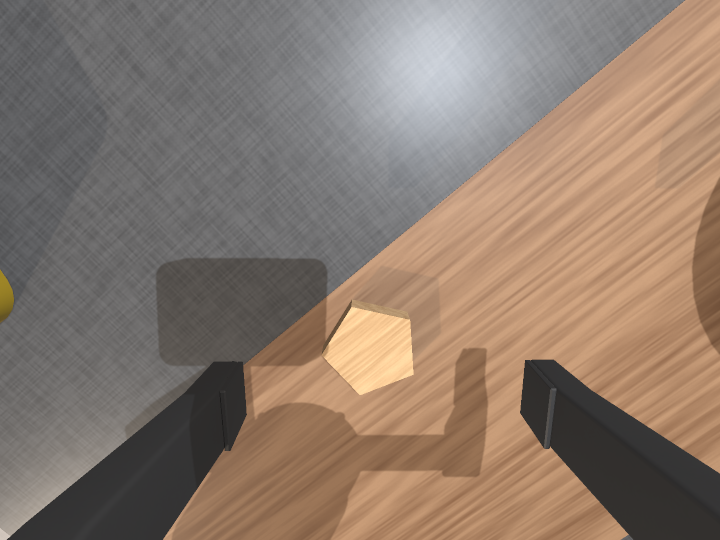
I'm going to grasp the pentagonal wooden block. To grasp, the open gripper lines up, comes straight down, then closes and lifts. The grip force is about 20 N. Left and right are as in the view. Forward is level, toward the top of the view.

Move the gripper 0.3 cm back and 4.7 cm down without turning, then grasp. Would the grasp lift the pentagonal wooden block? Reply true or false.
true

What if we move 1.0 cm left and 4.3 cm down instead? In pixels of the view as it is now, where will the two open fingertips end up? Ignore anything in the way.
[247, 343] and [467, 342]

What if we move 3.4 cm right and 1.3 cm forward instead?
[332, 356] and [613, 354]
